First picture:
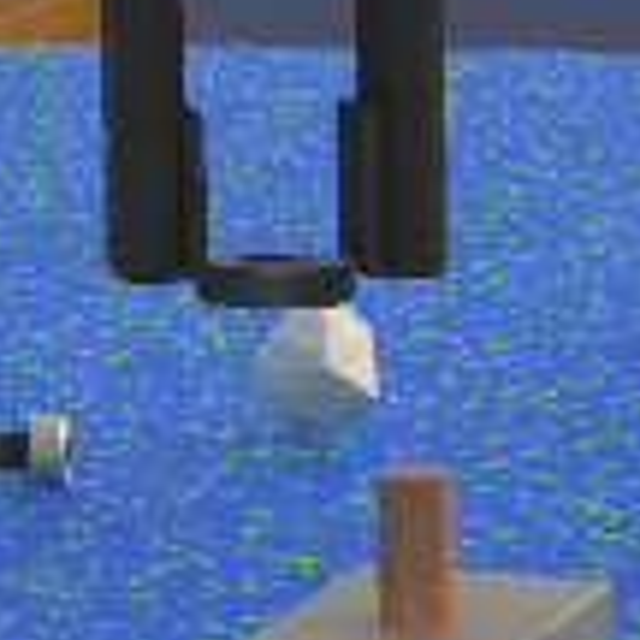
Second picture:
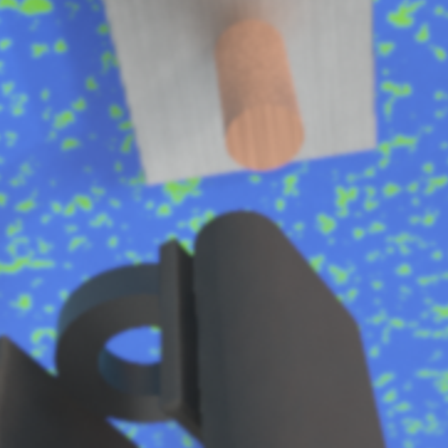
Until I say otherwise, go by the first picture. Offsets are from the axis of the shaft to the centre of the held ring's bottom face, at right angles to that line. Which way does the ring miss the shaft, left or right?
left

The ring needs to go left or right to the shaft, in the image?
Right
